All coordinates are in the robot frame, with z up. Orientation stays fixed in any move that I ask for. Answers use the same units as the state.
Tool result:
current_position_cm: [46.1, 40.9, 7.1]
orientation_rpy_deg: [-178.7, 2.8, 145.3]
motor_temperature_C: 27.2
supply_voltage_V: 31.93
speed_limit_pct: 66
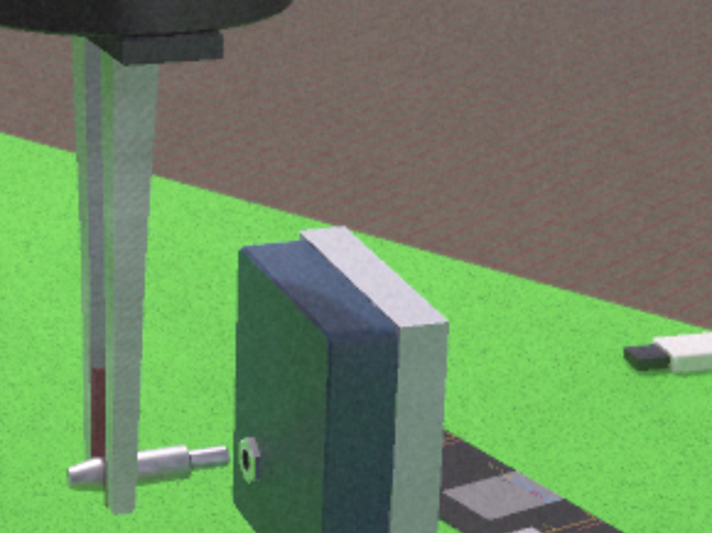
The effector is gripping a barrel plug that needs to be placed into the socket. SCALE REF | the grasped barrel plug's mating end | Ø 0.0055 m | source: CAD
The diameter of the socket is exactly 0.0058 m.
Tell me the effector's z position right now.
7.1
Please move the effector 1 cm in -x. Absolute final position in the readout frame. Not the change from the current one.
[45.1, 40.9, 7.1]
